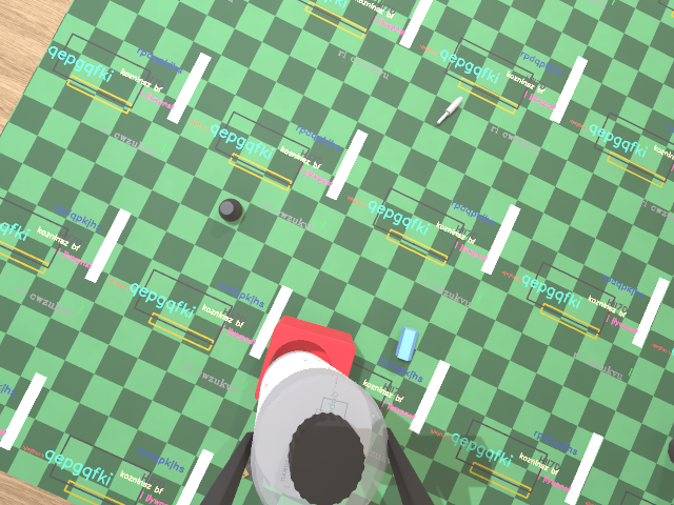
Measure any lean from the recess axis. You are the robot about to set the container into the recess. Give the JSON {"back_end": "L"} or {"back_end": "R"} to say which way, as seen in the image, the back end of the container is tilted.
{"back_end": "R"}
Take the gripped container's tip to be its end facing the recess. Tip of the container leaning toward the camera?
No
